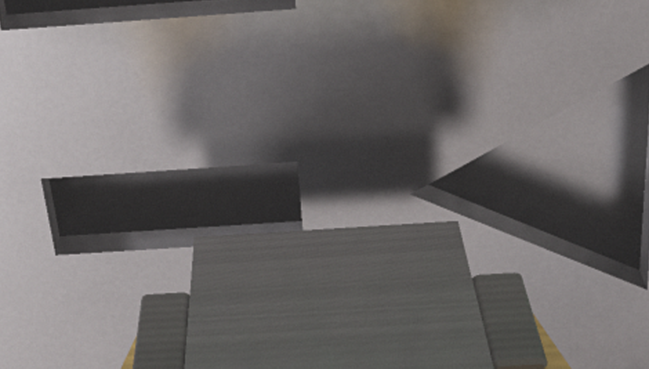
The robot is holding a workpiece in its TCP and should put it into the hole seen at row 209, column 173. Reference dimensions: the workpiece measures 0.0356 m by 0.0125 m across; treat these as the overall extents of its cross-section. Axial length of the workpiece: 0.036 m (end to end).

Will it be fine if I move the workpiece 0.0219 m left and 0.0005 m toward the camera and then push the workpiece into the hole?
No. Tilt the workpiece's tail end 2° away from the camera, pivoting on its leading end. Then make that move, and guide it straight in.
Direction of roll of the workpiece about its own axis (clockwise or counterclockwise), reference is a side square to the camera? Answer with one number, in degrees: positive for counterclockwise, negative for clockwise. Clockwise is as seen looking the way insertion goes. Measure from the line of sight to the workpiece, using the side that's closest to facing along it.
-1
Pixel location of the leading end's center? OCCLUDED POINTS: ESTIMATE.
[327, 265]
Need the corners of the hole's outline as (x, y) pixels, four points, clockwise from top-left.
[40, 178], [297, 161], [303, 240], [55, 255]
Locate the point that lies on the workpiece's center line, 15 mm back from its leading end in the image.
[333, 334]
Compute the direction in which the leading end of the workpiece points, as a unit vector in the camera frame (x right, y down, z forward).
[0.02, -0.44, 0.90]
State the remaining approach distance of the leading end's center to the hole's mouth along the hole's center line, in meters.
0.0116 m
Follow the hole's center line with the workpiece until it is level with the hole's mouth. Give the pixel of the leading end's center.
[324, 215]
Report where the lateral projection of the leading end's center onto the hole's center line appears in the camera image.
[168, 258]
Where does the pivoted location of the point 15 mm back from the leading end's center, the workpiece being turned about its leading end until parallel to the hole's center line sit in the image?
[332, 338]
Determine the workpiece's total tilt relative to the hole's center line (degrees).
2
